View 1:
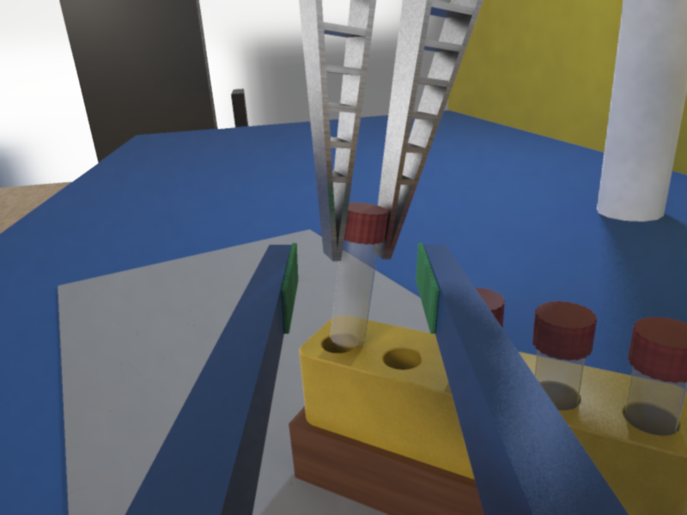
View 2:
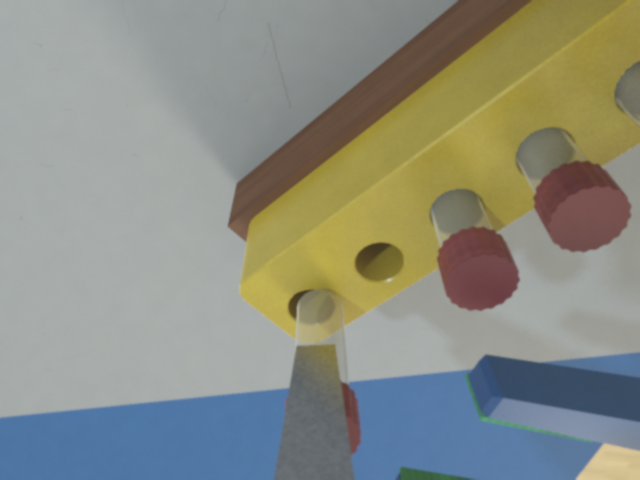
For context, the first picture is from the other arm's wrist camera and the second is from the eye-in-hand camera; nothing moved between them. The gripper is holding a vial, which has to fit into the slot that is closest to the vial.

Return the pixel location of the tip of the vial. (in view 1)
(347, 339)

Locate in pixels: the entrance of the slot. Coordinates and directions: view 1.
(339, 342)

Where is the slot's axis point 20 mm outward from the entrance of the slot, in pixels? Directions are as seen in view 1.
(336, 298)

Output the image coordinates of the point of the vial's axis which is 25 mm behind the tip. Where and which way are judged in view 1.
(354, 281)

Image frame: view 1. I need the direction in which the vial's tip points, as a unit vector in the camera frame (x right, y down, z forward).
[-0.11, 0.94, 0.32]

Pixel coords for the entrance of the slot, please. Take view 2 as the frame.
(311, 308)

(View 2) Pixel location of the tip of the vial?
(319, 307)

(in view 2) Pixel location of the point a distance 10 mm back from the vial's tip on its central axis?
(320, 325)

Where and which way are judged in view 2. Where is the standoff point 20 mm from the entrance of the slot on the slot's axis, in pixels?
(310, 356)

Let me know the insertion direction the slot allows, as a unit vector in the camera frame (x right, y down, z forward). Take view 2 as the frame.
[-0.01, -0.60, 0.80]

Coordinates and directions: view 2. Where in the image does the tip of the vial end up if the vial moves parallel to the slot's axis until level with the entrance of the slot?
(319, 302)

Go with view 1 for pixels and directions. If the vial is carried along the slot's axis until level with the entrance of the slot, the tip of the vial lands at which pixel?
(347, 344)

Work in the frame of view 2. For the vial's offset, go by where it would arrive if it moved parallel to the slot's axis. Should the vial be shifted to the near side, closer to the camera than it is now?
No

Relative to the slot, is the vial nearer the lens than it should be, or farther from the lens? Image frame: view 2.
Nearer

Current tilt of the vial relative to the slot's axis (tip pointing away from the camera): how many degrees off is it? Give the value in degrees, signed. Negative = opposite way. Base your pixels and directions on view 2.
10

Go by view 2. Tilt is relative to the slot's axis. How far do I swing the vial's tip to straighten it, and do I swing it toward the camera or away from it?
10°, toward the camera

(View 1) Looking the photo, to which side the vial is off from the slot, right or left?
Right

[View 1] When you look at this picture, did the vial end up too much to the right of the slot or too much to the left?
right
